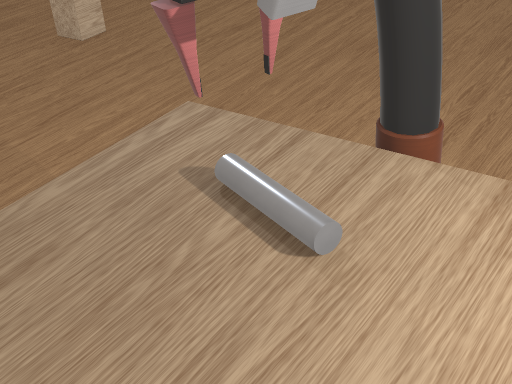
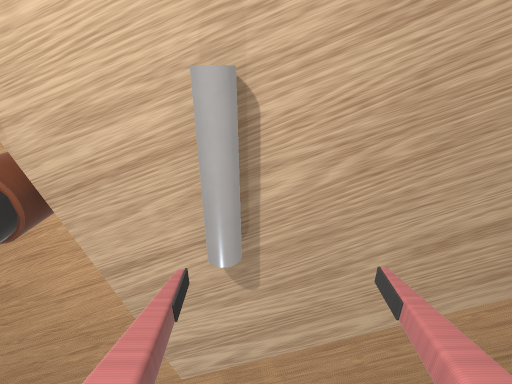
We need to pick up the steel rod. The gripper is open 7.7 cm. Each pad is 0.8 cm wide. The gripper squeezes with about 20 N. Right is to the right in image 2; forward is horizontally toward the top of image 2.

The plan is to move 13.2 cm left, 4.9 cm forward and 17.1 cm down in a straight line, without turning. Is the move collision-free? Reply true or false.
true
